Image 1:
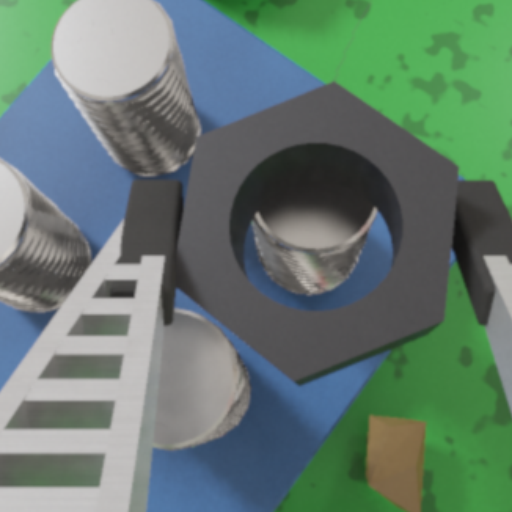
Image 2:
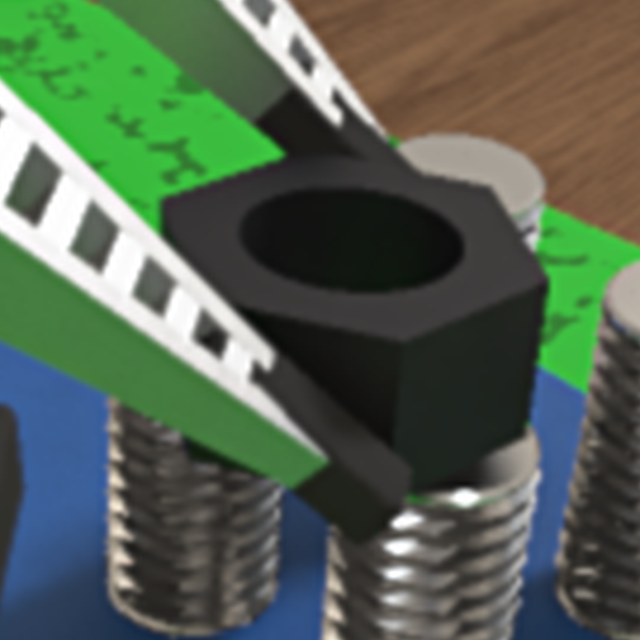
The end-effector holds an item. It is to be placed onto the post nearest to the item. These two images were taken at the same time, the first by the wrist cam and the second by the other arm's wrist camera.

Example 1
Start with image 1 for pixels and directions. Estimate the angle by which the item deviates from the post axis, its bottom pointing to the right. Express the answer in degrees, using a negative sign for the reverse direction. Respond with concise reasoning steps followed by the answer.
Bottom at (317, 252)
20 mm back along its center line: (315, 225)
If it were straight, that would be at (322, 224)
The difference has a component of 7.8 px to the left
At about 7.0 px/mm, that's 7.8 / 7.0 = 1.1 mm
Its top leans asin(1.1 / 20) = 3° that way, so its bottom points to the right
Final answer: 3
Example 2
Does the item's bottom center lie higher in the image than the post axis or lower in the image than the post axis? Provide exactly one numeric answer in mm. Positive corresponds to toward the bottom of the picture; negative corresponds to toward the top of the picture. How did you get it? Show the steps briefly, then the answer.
Bottom at (317, 252), post at (314, 187)
Gap along the axis ≈ 3.3 mm
Pushed straight on, it lands at (316, 256)
Its miss has a component of 68.7 px toward the bottom of the picture
Scale that way ≈ 5.62 px/mm
Offset = 68.7 / 5.62 = 12.2 mm
Final answer: 12.2
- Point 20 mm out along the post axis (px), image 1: (319, 151)
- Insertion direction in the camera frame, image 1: [0.05, 0.24, 0.97]
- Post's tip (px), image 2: (441, 436)
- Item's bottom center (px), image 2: (337, 397)
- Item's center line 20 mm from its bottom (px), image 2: (351, 241)
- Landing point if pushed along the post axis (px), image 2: (335, 421)
